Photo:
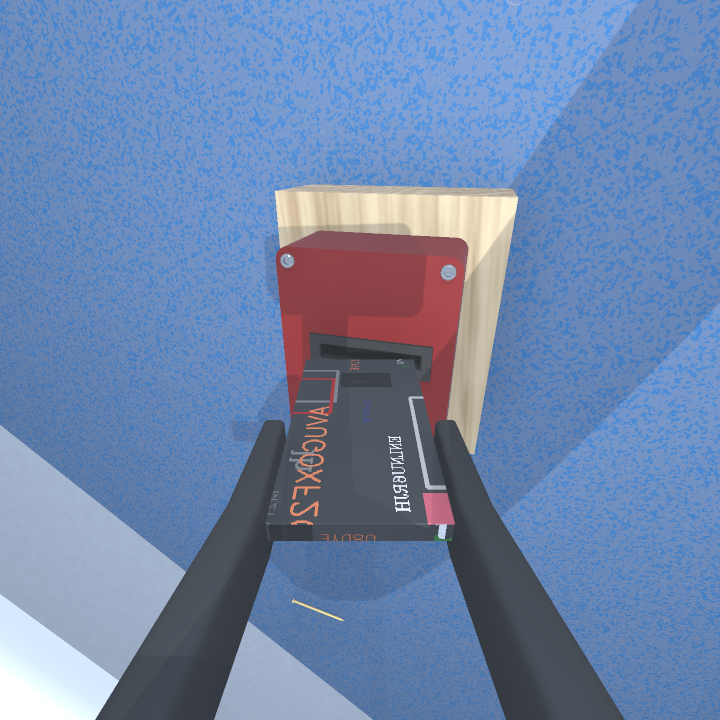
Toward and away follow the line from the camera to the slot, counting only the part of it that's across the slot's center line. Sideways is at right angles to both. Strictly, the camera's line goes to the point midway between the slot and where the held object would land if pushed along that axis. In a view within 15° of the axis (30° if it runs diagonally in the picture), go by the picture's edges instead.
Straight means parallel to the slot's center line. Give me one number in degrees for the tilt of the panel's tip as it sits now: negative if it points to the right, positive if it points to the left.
+14.5°
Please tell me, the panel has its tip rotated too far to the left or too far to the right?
Too far to the left.
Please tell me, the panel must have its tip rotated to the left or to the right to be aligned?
To the right.
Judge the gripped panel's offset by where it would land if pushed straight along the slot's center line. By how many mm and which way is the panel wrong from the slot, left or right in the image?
1 mm left
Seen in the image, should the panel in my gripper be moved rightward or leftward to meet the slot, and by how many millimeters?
Rightward, 1 mm
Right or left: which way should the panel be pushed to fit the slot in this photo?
It should be pushed to the right.
